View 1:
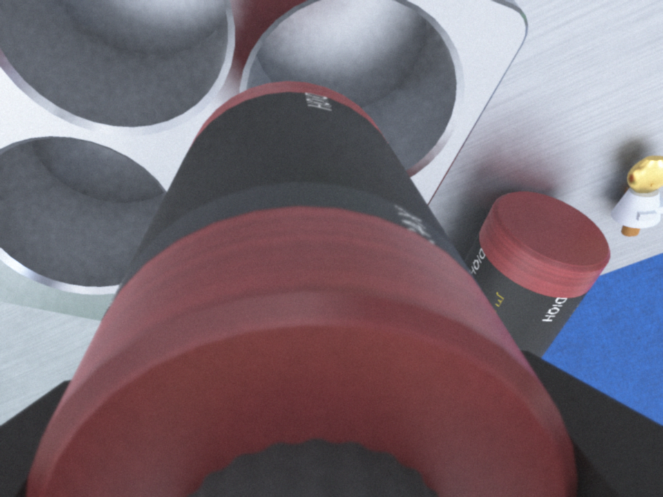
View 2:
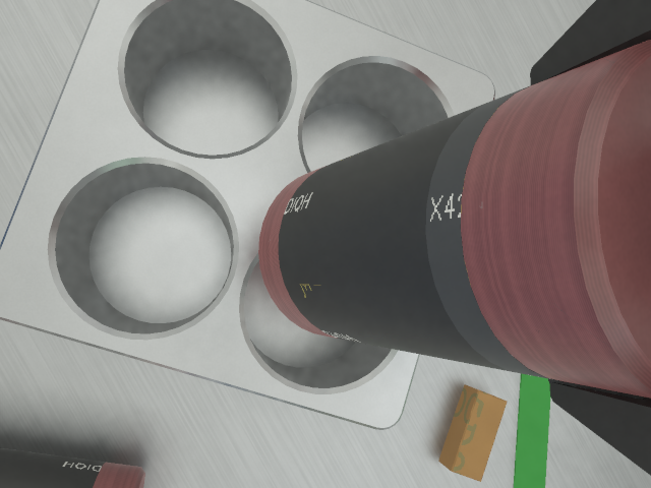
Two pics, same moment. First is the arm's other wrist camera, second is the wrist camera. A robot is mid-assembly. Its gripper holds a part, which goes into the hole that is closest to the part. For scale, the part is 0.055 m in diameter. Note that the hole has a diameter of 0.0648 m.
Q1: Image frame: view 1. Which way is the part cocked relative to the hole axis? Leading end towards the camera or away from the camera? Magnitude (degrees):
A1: 17.0° away
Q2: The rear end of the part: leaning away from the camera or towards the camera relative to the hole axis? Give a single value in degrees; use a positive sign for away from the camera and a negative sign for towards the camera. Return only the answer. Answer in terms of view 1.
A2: -17.0
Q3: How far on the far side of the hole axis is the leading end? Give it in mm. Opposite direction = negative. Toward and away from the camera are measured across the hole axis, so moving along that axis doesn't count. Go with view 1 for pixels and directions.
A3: 2.1
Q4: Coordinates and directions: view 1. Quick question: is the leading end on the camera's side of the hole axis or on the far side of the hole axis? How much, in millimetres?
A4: 2.1 mm to the far side
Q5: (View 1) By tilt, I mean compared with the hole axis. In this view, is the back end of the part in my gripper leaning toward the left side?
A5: No
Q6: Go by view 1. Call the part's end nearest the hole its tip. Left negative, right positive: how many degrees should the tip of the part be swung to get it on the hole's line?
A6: 2.3°
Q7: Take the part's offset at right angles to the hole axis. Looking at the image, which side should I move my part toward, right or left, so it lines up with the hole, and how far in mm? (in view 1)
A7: Right, 19.8 mm
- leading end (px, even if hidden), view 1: (290, 186)
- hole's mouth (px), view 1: (352, 104)
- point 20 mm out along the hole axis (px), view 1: (358, 138)
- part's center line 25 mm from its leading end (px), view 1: (292, 220)
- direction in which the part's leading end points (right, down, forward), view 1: [-0.07, -0.40, 0.91]
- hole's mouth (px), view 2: (326, 306)
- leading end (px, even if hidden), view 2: (334, 252)
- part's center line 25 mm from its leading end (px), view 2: (375, 248)
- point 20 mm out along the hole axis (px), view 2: (337, 308)
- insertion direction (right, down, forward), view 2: [-0.19, 0.07, 0.98]
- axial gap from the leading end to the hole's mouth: 36.7 mm
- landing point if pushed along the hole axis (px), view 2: (315, 257)
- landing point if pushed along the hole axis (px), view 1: (289, 117)
